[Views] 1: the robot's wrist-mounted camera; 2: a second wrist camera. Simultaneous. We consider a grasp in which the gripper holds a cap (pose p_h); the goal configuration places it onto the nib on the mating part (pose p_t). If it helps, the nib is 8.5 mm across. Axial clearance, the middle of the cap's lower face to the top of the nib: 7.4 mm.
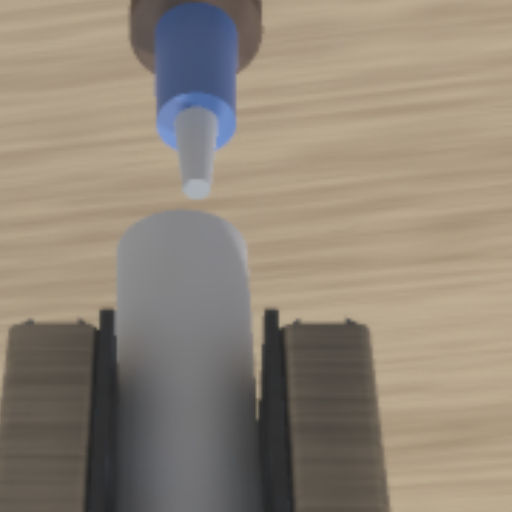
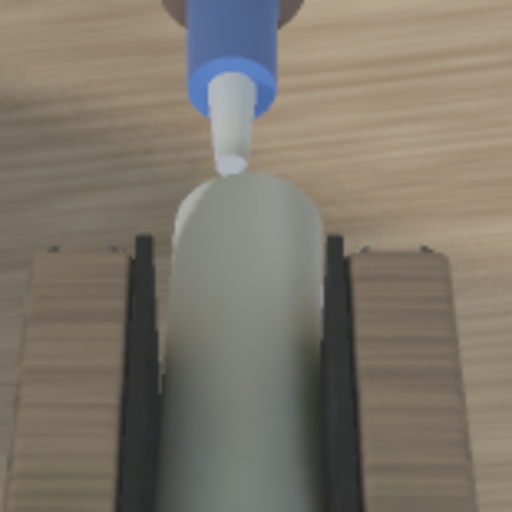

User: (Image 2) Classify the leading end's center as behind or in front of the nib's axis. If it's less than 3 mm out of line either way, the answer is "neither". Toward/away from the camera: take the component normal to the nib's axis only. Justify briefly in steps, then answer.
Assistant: Image 2: leading end at (248, 226), nib at (231, 166)
Image 1: leading end at (181, 250), nib at (196, 189)
Let g be the gap along the axis, d the offset away from image 2's camera, and s the offset to the right in image 2
s ≈ 1.3 mm
In image 2 it looks 4.8 mm out along the axis: 0.7 g + 0.72 d = 4.8
In image 1 it looks 5.4 mm out along the axis: 0.67 g - 0.74 d - 0.01 s = 5.4
Solving: g = 7.4 mm, d = -0.6 mm
Answer: neither
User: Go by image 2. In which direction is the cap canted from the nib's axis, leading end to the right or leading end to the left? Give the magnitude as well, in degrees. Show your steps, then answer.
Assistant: Leading end at (248, 226)
20 mm back along its center line: (242, 413)
If it were straight, that would be at (249, 430)
The difference has a component of 7.4 px to the left
At about 14.26 px/mm, that's 7.4 / 14.26 = 0.5 mm
Its back end leans asin(0.5 / 20) = 1° that way, so its leading end points to the right
Answer: right, 1 deg
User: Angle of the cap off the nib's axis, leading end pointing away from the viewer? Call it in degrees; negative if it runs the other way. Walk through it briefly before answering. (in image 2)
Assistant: Leading end at (248, 226)
20 mm back along its center line: (242, 413)
If it were straight, that would be at (249, 430)
The difference has a component of 16.0 px toward the viewer
At about 8.67 px/mm, that's 16.0 / 8.67 = 1.8 mm
Its back end leans asin(1.8 / 20) = 5° that way, so its leading end points away from the viewer
Answer: 5
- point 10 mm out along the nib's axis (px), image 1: (196, 266)
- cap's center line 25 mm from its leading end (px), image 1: (188, 496)
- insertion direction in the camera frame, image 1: [0.00, -0.71, 0.70]
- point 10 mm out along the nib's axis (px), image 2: (231, 255)
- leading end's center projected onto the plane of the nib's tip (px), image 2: (248, 161)
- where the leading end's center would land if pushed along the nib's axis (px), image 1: (181, 194)
